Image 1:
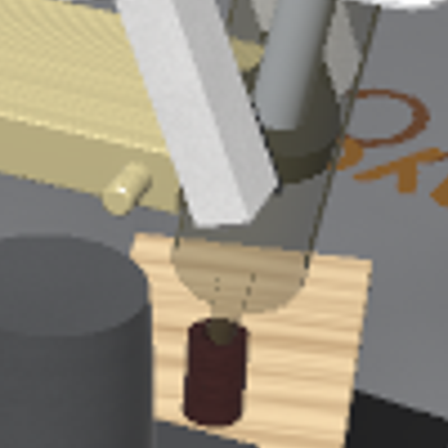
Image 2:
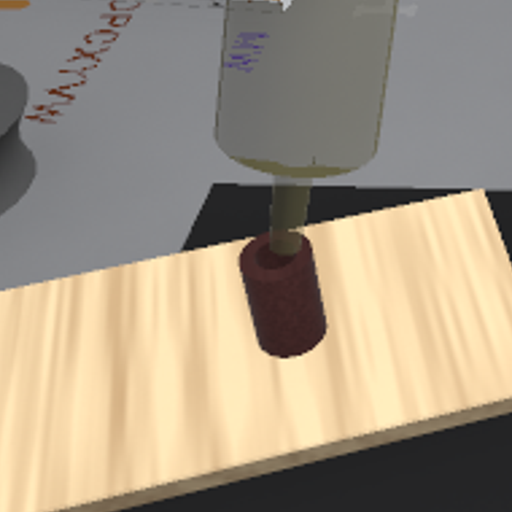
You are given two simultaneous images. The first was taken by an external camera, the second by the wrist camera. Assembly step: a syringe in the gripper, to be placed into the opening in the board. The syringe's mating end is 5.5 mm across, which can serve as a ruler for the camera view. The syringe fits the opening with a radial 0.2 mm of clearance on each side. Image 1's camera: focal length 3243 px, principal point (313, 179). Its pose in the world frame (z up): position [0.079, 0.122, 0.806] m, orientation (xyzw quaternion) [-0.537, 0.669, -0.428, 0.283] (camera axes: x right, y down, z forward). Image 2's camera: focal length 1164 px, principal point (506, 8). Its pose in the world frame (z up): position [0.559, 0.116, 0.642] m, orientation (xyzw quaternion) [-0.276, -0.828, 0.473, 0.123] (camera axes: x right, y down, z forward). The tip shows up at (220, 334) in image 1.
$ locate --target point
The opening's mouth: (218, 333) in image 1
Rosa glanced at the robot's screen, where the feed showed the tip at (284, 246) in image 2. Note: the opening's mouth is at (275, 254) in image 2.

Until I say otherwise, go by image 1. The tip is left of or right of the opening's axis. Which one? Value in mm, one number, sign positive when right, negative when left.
0.3
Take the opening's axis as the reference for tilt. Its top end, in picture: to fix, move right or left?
left
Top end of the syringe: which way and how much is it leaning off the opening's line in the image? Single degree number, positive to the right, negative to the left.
7°
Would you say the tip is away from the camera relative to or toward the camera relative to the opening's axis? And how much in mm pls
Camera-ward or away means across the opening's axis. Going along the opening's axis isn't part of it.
1.5 mm toward
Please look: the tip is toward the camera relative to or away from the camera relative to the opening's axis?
toward
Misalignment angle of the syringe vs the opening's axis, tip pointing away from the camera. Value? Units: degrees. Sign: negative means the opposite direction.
16
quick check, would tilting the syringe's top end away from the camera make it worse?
no
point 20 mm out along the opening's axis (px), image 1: (227, 228)
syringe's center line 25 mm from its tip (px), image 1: (247, 230)
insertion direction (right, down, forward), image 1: [-0.08, 0.88, 0.47]
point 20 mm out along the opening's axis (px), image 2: (250, 142)
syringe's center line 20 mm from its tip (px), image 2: (299, 119)
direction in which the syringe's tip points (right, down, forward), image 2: [-0.16, 0.93, 0.33]
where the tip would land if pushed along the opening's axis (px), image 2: (285, 250)
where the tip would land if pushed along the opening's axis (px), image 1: (220, 338)
